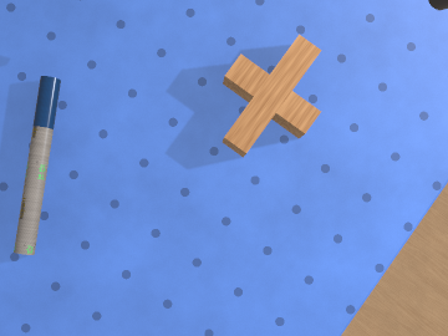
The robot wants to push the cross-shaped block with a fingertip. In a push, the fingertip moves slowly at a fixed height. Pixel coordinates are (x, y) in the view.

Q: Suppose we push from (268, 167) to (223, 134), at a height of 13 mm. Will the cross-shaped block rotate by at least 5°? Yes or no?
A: Yes
